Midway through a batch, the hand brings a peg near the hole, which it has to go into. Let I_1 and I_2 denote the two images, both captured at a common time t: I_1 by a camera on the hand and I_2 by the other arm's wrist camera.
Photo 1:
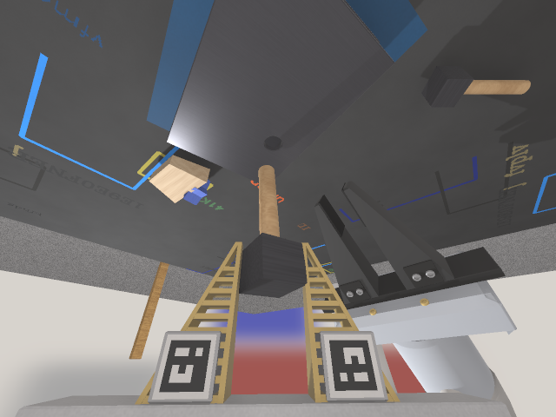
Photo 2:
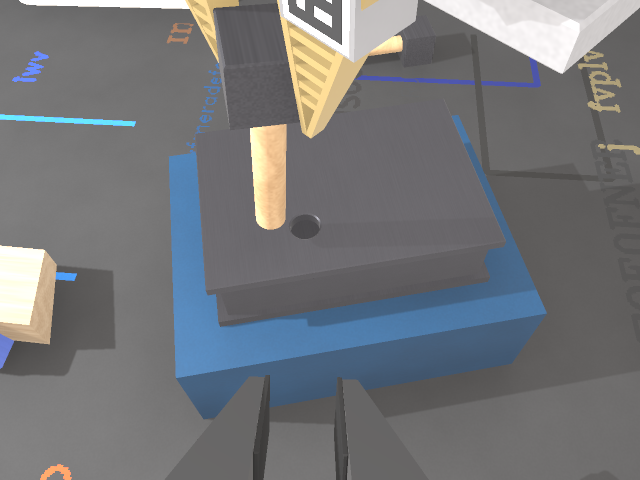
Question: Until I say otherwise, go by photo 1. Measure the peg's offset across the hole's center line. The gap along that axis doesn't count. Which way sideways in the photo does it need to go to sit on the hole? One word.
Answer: right

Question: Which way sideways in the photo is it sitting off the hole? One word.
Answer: left

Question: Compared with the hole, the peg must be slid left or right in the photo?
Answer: Right

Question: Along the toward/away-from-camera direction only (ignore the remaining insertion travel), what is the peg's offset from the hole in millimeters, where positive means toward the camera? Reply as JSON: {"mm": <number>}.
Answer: {"mm": -10.3}

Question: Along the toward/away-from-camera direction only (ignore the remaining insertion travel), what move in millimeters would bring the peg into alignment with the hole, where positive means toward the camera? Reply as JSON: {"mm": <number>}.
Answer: {"mm": 10.3}

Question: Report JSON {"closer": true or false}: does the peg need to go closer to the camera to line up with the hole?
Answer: {"closer": true}

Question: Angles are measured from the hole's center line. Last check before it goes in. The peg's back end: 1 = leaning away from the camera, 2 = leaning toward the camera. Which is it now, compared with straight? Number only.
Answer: 2

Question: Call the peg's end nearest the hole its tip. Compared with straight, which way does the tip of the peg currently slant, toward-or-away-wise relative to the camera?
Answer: Away from the camera

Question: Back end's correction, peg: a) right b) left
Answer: b

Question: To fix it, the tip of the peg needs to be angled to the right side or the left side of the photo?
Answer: It needs to be angled to the right side.

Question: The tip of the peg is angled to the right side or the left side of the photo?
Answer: It is angled to the left side.
